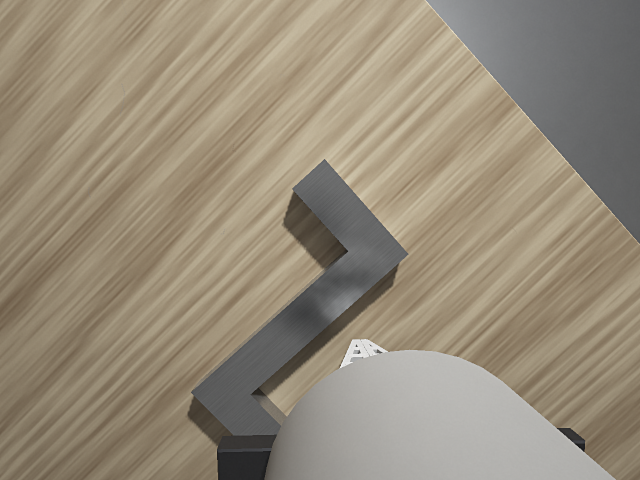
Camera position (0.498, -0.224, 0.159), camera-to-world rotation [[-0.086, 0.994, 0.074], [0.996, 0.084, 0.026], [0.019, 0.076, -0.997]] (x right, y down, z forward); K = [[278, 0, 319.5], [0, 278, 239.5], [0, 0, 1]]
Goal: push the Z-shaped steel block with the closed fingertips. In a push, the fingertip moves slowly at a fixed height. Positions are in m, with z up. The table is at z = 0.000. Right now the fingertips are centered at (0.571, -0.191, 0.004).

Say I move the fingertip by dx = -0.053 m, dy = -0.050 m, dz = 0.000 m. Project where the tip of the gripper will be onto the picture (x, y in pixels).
(280, 252)

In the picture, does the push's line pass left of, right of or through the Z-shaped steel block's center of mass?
Right of it

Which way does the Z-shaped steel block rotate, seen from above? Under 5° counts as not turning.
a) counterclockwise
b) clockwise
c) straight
a

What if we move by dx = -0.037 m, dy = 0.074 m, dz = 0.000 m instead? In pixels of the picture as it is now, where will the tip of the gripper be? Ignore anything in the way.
(493, 296)

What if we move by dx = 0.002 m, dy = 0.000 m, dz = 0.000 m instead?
(359, 352)
